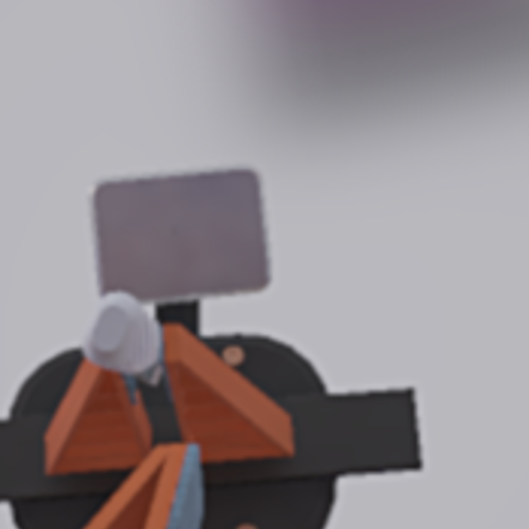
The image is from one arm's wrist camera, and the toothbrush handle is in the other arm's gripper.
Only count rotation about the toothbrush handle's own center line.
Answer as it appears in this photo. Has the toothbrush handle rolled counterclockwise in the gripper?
No

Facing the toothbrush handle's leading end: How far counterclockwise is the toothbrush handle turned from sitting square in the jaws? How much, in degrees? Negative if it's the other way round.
-28

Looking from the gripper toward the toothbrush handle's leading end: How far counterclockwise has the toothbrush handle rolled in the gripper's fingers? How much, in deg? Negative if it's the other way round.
28
